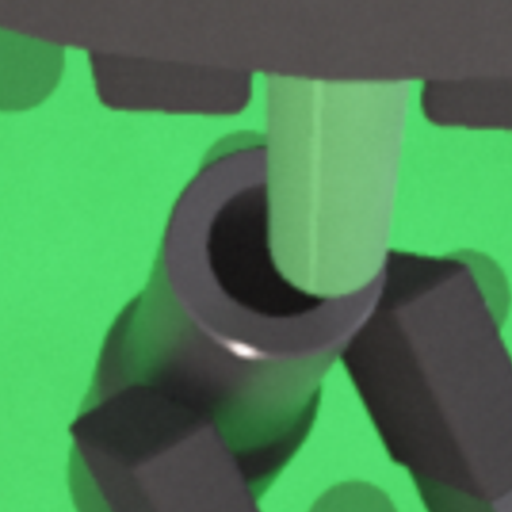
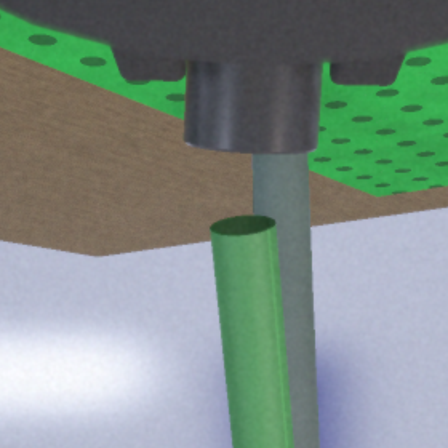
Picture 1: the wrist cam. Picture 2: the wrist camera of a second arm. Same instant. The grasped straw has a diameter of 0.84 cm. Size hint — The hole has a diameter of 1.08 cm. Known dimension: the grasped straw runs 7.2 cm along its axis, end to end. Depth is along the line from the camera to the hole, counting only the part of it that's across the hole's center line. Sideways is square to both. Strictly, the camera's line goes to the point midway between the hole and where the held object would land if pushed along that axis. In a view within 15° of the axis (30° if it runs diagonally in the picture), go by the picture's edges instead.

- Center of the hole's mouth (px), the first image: (277, 249)
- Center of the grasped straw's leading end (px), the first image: (328, 239)
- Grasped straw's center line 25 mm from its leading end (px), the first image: (336, 98)
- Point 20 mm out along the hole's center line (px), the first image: (326, 154)
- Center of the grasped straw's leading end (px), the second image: (242, 225)
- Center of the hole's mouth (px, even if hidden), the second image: (250, 146)
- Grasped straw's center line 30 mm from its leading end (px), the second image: (262, 433)
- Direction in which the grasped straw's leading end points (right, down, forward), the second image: [-0.08, -0.96, -0.27]
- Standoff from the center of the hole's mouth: 9.8 mm
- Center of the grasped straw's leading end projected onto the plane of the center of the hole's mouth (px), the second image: (246, 148)
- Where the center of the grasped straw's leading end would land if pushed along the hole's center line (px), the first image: (304, 281)

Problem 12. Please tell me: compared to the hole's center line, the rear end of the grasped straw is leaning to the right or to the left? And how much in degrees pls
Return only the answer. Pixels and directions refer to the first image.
Left, 9°

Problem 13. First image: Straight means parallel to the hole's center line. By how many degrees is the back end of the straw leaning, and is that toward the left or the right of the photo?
9°, toward the left.

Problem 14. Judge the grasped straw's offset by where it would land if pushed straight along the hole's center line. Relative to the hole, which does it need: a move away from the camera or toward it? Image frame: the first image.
away

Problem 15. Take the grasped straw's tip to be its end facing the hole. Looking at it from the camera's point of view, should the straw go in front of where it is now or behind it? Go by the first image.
behind
